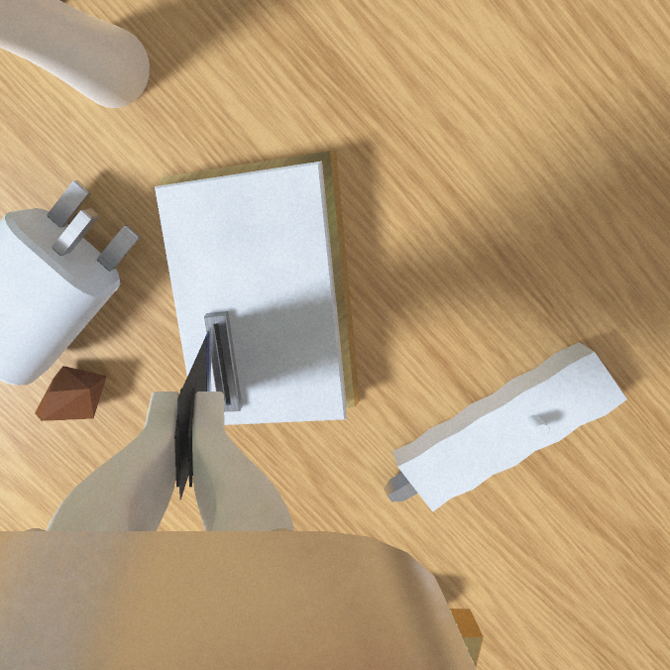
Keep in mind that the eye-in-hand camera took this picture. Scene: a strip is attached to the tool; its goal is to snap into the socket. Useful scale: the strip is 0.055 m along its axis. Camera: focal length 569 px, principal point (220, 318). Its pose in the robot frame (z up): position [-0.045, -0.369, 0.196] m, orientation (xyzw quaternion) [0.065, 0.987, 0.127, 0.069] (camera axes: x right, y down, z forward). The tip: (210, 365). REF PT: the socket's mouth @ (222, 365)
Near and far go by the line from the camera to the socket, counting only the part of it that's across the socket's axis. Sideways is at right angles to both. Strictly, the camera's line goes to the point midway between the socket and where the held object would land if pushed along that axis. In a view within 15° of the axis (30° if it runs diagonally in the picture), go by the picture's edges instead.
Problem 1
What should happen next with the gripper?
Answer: Tilt the strip's back end 4.9 degrees left, pivoting on its tip. Roll it 8.8 degrees counterclockwise, as seen from its back end. Move the strip 0.3 cm right and 0.2 cm to the near side. Then slide it straight in.
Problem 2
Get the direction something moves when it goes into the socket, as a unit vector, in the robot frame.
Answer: [-0.09, 0.00, -1.00]
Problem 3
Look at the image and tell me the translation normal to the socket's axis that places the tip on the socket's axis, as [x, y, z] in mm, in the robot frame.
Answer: [-3.8, 0.2, 0.3]
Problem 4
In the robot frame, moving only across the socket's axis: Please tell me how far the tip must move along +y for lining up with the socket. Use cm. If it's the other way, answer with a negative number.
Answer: 0.0
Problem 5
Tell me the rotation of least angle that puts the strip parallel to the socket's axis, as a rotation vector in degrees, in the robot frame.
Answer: [2, 5, 0]
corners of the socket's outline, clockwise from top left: (213, 324), (218, 324), (230, 404), (226, 404)
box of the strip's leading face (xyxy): [209, 328, 211, 401]
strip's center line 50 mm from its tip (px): (182, 441)
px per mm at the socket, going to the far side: 2.8
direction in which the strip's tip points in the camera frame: [0.12, -0.29, 0.95]
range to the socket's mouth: 18.7 cm
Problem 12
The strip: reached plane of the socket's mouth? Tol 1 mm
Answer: yes
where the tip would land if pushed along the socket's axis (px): (210, 365)
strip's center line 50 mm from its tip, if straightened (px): (165, 436)
